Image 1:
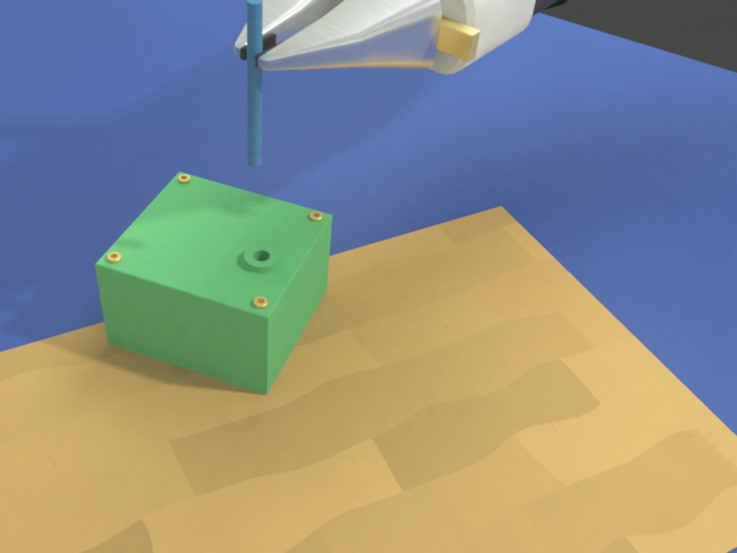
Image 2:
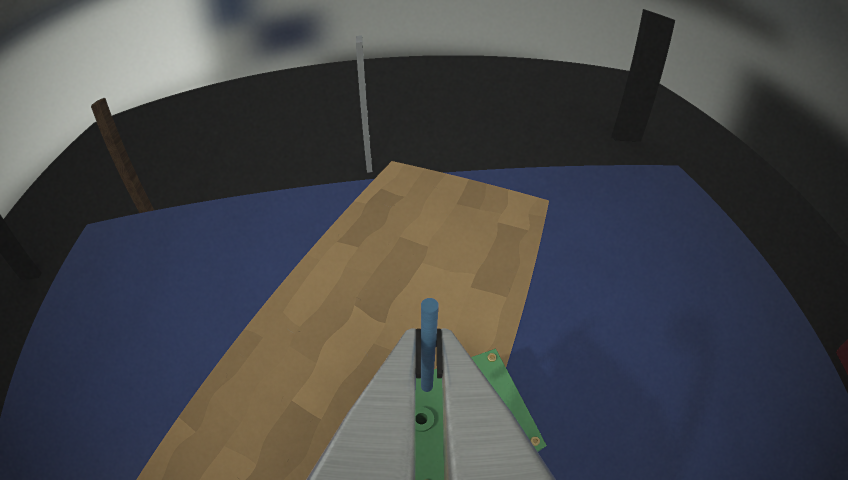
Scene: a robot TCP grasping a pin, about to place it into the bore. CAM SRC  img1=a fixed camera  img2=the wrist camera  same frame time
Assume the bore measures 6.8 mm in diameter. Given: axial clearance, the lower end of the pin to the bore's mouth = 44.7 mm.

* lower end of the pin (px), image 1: [254, 163]
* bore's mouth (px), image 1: [261, 255]
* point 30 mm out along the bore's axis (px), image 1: [261, 195]
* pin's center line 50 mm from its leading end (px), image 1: [254, 37]
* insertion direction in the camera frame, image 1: [-0.09, 0.74, 0.67]
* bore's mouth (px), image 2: [421, 418]
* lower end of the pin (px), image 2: [426, 386]
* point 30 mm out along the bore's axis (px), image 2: [421, 401]
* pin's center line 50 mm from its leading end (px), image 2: [429, 328]
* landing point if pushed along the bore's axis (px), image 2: [425, 415]
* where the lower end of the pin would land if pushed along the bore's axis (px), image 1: [254, 255]
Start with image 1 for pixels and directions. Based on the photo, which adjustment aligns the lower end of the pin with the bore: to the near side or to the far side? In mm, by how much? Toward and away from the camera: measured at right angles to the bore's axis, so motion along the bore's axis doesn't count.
near side, 0.3 mm
